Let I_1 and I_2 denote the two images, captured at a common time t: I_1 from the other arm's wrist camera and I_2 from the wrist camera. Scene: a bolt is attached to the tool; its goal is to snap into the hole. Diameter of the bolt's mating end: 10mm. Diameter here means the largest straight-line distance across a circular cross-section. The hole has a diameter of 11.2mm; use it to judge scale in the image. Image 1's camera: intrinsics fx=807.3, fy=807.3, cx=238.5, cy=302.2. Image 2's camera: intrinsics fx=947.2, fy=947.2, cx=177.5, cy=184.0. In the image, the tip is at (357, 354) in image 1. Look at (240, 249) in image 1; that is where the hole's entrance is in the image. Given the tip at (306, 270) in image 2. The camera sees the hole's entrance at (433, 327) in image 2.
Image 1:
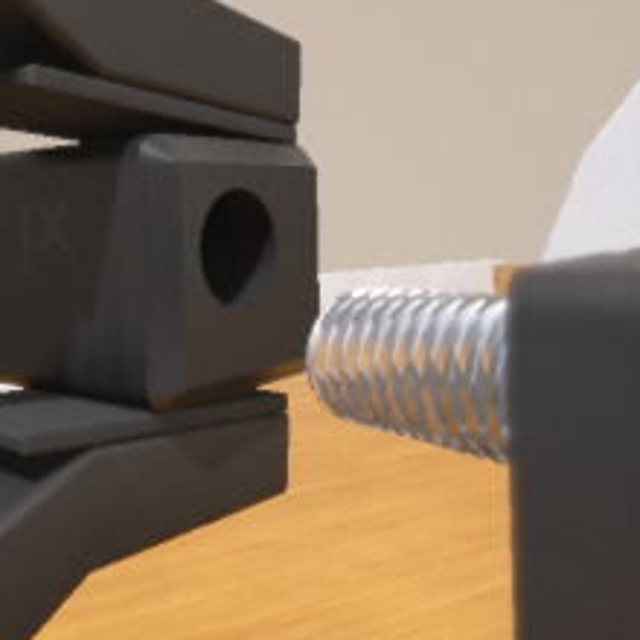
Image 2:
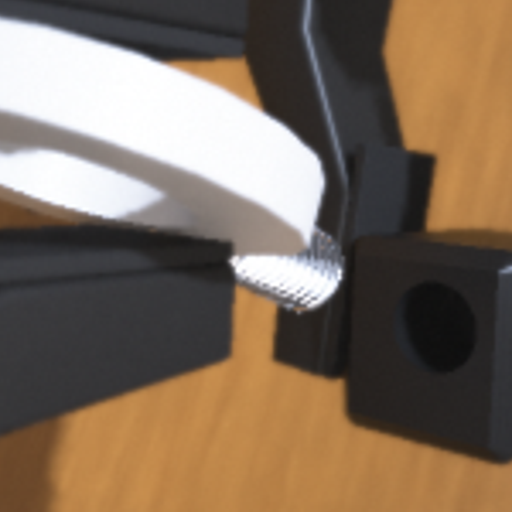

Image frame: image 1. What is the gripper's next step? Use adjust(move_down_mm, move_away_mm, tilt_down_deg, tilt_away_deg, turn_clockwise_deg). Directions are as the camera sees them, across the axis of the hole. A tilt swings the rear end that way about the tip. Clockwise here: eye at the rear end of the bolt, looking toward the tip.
adjust(-8.1, 6.2, -1, 20, 0)
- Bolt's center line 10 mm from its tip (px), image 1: (460, 370)
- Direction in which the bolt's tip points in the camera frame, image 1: [-0.52, -0.05, 0.85]
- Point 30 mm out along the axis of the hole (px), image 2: (283, 360)
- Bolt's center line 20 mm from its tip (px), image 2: (202, 216)
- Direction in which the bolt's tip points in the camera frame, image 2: [0.61, 0.33, 0.72]
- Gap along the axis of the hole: 16.6 mm
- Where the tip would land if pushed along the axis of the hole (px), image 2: (384, 262)
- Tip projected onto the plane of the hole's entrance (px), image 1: (190, 338)

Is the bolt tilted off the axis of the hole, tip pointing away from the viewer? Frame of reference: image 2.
Yes
